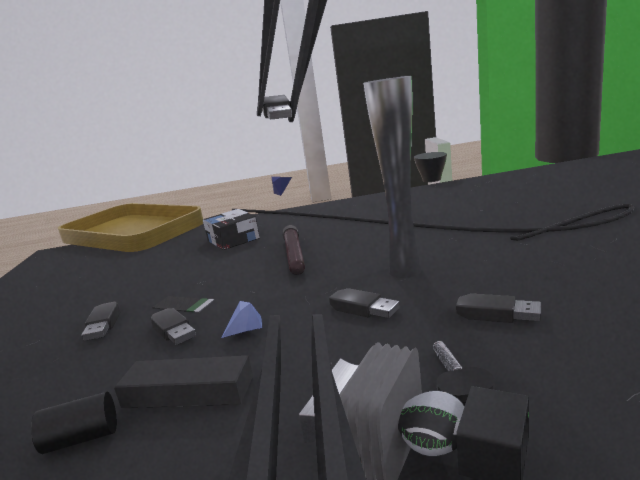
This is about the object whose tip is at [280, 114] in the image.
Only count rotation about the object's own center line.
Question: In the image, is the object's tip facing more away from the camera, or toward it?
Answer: Toward
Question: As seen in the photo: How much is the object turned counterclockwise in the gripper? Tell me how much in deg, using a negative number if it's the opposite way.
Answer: +17
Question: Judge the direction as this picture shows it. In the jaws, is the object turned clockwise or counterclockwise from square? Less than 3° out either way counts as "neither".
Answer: Counterclockwise
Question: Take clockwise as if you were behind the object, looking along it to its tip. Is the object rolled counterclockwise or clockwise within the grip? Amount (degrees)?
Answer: Clockwise, 17°
